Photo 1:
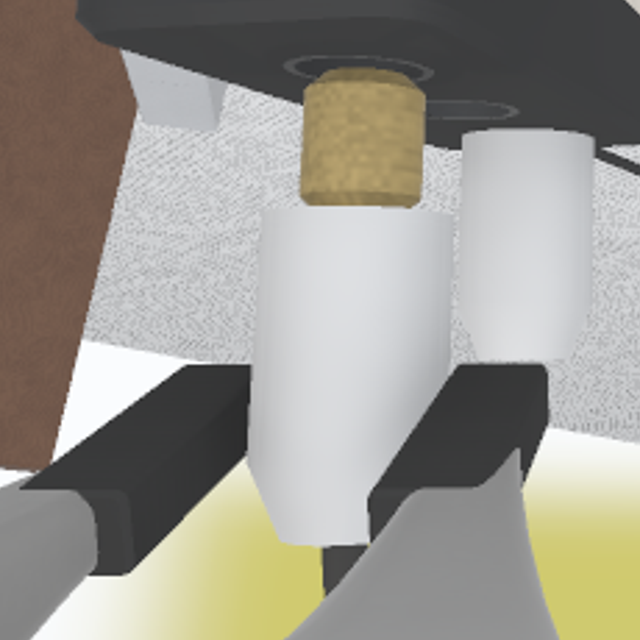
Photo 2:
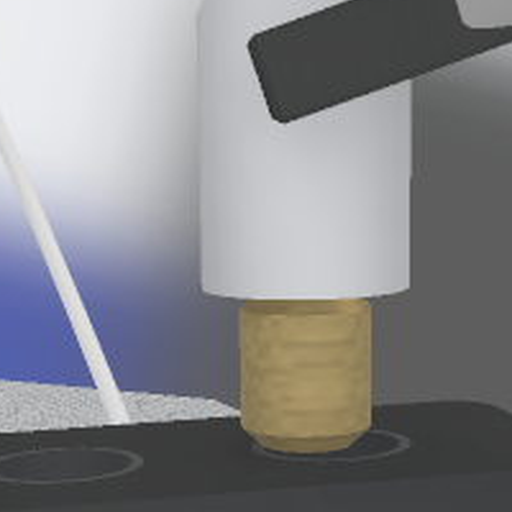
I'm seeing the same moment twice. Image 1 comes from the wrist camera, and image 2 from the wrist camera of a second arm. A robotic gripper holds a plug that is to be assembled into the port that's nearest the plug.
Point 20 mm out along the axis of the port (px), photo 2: (325, 219)
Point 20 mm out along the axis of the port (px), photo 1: (351, 273)
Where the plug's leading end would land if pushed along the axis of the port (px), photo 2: (306, 445)
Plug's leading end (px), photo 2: (306, 443)
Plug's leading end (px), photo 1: (366, 76)
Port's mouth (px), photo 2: (330, 444)

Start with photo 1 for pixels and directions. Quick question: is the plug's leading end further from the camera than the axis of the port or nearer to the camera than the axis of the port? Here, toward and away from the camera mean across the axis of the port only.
Further
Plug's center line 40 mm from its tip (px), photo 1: (347, 488)
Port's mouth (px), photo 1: (360, 70)
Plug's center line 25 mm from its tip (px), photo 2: (304, 159)
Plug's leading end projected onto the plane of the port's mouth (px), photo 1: (366, 74)

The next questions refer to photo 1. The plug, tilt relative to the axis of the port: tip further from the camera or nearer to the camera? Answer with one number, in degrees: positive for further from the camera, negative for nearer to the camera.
+1

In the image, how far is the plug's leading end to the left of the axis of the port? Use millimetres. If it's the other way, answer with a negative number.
-0.7

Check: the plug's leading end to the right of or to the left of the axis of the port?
Right

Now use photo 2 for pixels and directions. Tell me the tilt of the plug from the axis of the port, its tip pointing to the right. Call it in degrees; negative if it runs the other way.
-1

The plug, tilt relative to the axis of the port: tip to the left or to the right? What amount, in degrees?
Left, 1°
